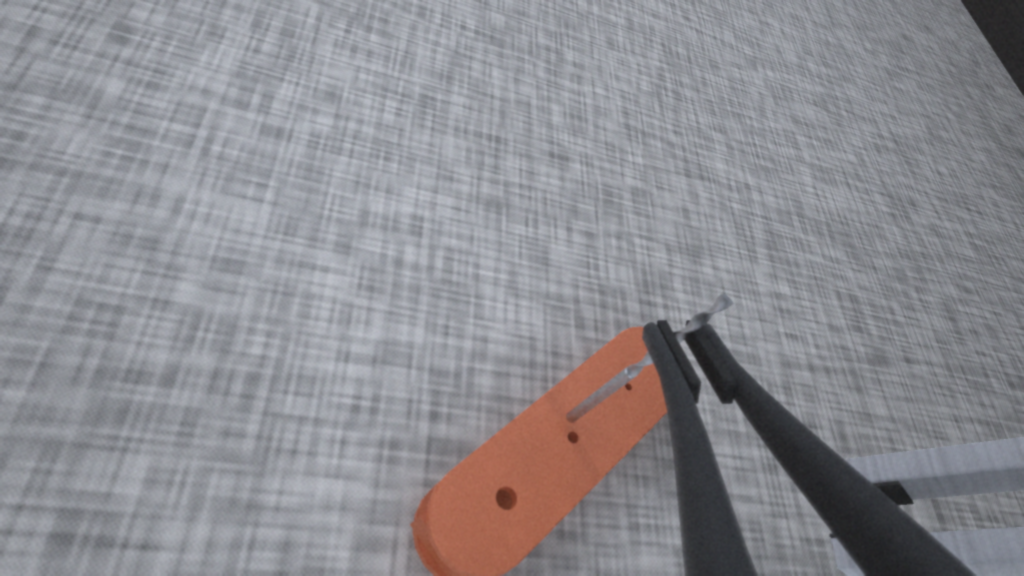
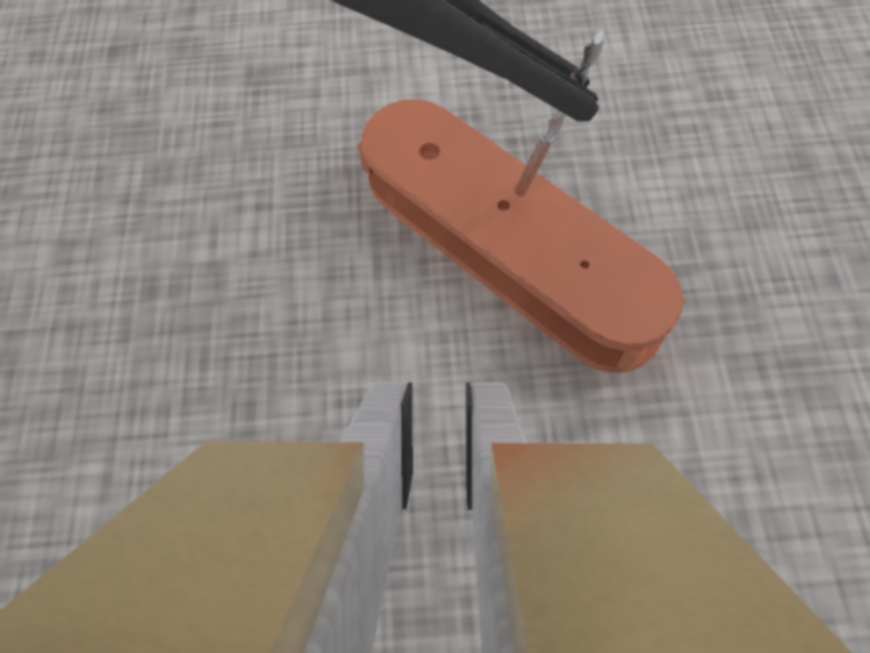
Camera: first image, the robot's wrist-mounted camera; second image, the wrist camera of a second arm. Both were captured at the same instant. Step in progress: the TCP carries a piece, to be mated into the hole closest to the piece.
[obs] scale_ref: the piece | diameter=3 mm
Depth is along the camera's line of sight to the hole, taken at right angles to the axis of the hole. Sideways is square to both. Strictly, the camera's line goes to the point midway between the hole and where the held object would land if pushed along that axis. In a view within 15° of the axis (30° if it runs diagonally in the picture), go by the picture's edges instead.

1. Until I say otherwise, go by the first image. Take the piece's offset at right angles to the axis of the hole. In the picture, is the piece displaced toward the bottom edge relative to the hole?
No

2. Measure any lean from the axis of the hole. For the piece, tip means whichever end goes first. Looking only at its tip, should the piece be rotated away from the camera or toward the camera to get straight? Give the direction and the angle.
Away from the camera, 12°

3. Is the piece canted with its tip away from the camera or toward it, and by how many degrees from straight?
Tip toward the camera, 12°

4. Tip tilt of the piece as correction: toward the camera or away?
As correction, the tip should be tilted 12° away from the camera.
